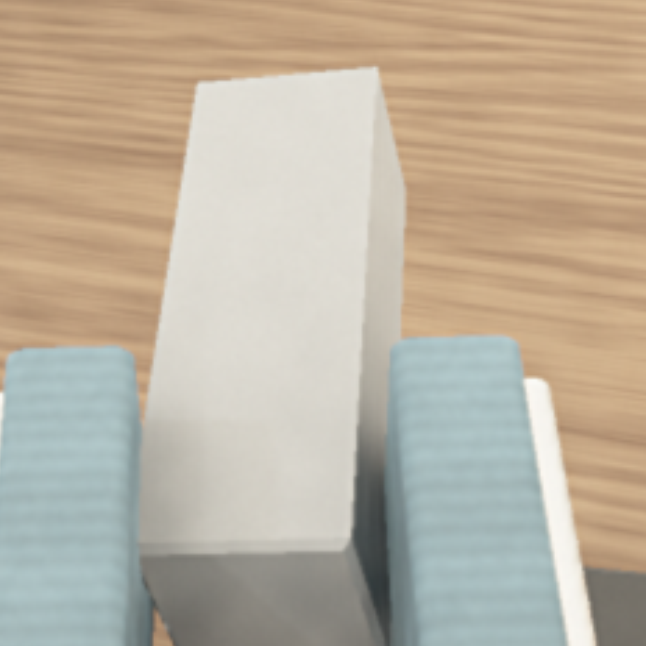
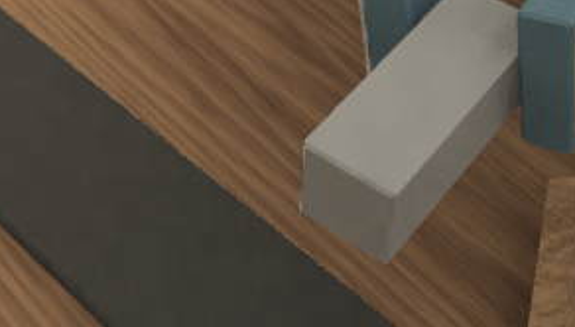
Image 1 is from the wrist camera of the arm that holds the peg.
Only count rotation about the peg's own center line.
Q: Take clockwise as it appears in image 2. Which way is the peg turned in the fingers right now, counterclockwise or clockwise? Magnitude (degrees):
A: 11 deg clockwise
